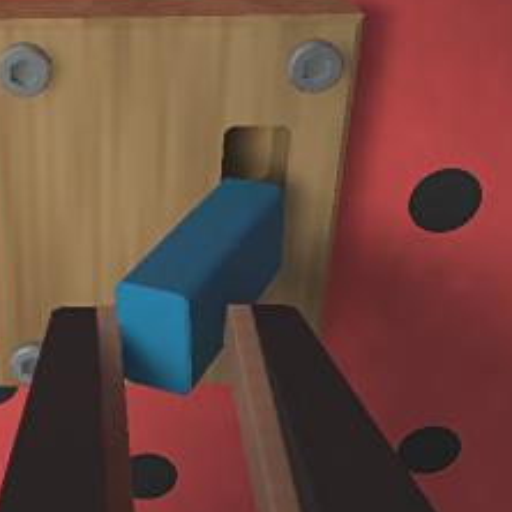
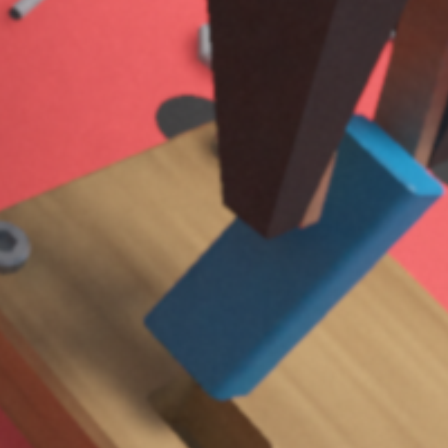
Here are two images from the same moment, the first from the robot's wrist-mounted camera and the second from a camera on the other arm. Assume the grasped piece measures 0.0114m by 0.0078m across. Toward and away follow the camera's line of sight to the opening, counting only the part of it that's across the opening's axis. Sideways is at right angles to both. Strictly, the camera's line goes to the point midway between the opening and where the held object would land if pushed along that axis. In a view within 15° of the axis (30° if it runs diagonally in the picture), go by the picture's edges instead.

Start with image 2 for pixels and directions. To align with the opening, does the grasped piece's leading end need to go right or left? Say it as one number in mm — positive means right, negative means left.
+4.1
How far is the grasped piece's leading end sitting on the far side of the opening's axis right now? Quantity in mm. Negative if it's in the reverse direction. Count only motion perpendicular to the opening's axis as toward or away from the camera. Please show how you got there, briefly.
Image 2: tip at (193, 358), opening at (209, 423)
Image 1: tip at (252, 223), opening at (254, 169)
Let g be the gap along the axis, d the offset away from image 2's camera, and s the offset to the right in image 2
s ≈ -4.1 mm
In image 2 it looks 5.1 mm out along the axis: 0.65 g + 0.76 d + 0.01 s = 5.1
In image 1 it looks -2.8 mm across the axis (right is positive): -1.0 d - 0.1 s = -2.8
Solving: g = 4.2 mm, d = 3.2 mm
Final answer: +3.2
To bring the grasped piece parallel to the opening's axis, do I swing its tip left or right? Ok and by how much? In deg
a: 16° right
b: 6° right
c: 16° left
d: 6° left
a
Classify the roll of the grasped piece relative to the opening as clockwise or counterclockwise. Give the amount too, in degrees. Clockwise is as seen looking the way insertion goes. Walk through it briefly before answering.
Across its tip, its midline runs from (155, 318) to (232, 400)
Matched to the opening, that would run from (157, 318) to (230, 400)
So it's rolled about 5° counterclockwise
Final answer: 5° counterclockwise
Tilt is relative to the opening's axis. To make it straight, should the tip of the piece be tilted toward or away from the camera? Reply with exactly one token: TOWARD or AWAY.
AWAY
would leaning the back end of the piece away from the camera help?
no
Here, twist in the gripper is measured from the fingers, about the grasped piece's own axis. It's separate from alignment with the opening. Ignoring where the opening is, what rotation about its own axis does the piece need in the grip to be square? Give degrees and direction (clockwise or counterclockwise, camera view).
4° clockwise
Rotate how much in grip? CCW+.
-4°
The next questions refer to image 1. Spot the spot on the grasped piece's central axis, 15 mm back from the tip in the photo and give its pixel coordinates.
(203, 280)
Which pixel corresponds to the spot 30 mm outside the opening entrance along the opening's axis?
(316, 310)
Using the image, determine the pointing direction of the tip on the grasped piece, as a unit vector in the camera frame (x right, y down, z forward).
[0.52, -0.37, 0.77]
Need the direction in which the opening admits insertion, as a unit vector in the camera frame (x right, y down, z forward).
[0.01, -0.44, 0.90]
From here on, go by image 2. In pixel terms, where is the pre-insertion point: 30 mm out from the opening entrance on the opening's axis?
(308, 225)
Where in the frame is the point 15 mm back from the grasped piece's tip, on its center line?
(295, 250)
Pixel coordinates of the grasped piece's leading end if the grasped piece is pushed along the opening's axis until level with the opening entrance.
(181, 384)
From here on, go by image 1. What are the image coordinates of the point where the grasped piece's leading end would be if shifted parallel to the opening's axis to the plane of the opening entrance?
(245, 207)
